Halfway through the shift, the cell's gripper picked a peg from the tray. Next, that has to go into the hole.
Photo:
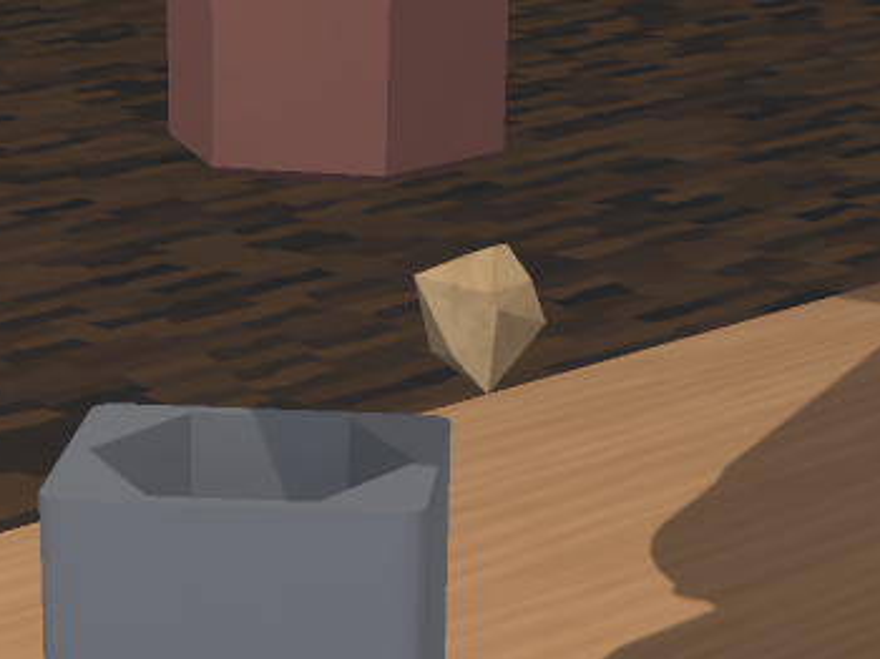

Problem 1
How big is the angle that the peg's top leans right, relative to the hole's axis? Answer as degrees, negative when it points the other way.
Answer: 0
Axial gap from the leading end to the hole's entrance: 37 mm

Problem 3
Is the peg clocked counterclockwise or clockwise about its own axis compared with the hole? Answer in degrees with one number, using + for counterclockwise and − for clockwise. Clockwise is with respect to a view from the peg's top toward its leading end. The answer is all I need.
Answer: -7
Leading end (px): x=333, y=151

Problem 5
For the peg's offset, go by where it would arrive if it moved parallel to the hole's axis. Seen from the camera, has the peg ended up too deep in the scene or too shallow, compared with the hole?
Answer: Too shallow

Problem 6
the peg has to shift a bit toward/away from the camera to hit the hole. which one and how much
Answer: away, 2 mm
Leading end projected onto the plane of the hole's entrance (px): x=330, y=459
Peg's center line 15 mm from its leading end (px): x=335, y=20
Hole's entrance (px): x=251, y=455

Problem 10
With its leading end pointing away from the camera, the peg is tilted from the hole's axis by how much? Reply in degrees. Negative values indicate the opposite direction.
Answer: 0
